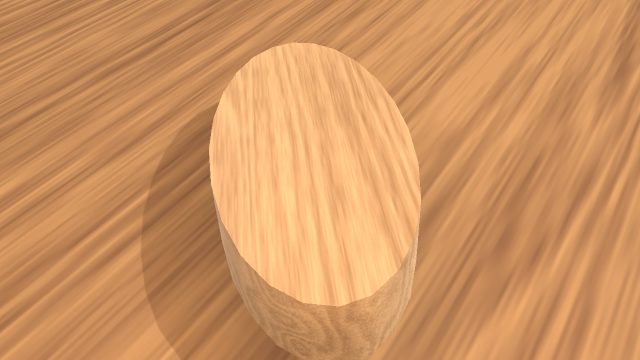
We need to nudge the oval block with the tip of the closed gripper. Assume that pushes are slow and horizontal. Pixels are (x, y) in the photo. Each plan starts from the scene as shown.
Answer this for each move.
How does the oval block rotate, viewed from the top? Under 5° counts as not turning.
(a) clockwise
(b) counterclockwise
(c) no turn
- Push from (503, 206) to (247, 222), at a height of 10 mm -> a
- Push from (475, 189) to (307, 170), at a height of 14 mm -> c
